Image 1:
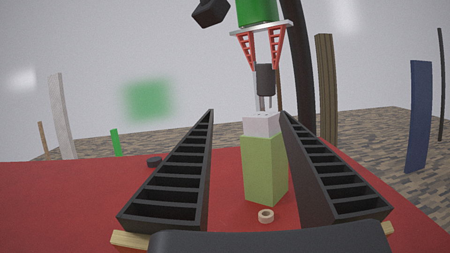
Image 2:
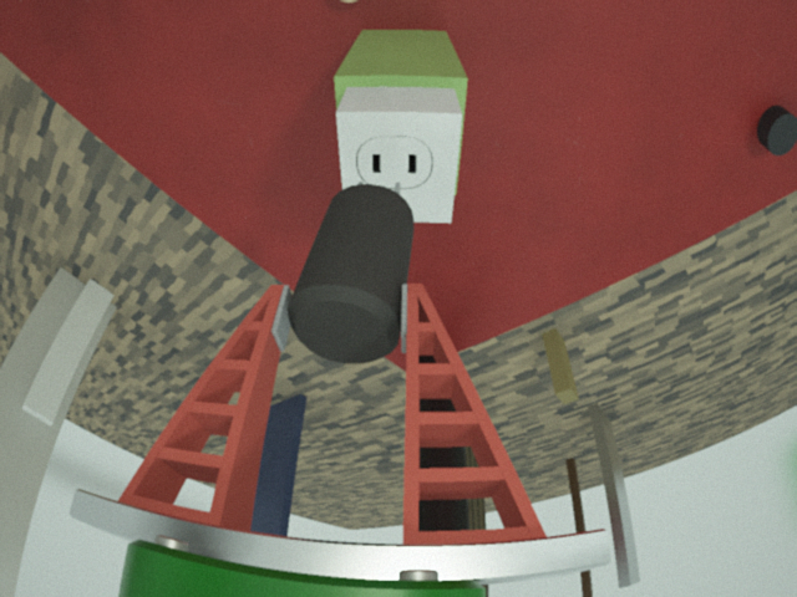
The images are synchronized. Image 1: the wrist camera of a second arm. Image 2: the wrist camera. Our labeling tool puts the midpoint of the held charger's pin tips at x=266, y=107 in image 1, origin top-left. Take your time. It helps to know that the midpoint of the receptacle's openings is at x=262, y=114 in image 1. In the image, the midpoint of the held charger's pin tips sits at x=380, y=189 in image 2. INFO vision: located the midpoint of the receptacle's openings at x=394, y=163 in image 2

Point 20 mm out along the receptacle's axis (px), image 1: x=261, y=100
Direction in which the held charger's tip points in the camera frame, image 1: [0.06, 0.96, 0.28]
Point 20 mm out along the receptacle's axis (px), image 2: x=392, y=193
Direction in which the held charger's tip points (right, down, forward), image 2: [0.11, -0.73, 0.68]
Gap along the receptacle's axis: 9.3 mm
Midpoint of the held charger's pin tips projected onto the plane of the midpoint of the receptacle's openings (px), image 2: x=381, y=175
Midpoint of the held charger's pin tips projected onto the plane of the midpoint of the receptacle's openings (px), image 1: x=267, y=114
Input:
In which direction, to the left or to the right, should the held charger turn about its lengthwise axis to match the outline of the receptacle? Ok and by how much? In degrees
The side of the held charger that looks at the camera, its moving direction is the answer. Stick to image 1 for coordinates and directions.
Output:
Left, 2 degrees
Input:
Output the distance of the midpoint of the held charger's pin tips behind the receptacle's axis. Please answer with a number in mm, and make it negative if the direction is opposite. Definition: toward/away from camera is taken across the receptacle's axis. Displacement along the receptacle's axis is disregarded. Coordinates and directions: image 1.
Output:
2.0
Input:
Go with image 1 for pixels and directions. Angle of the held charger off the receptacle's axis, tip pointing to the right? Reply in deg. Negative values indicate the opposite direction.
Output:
-4
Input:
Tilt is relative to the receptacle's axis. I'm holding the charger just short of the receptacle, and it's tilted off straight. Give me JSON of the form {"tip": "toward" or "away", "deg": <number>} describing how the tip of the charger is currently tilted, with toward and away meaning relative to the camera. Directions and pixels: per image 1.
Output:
{"tip": "away", "deg": 3}
